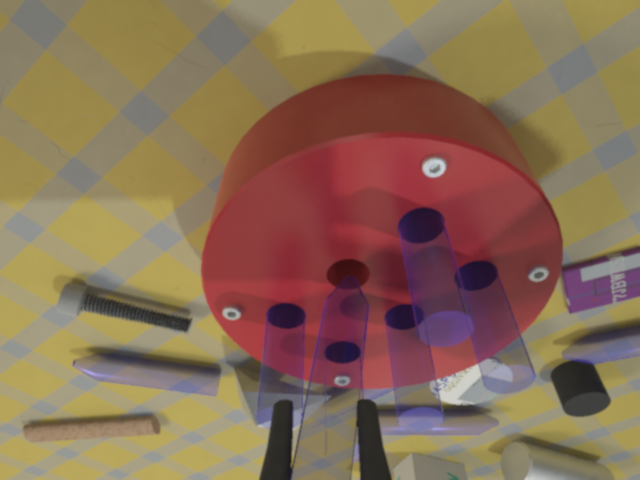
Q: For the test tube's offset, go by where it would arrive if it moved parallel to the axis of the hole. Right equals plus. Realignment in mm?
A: -0.7 mm

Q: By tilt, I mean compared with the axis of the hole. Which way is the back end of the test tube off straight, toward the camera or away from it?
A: Toward the camera, by 2.8°.

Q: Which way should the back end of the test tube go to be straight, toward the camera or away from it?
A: Away from the camera, by 2.8°.

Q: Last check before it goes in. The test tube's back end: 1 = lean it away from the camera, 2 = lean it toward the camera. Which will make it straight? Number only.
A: 1

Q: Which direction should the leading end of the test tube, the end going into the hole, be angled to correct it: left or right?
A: left

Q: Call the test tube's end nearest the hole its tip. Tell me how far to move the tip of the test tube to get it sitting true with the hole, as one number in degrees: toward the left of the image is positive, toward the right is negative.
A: 8.4°

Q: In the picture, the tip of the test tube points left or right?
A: right
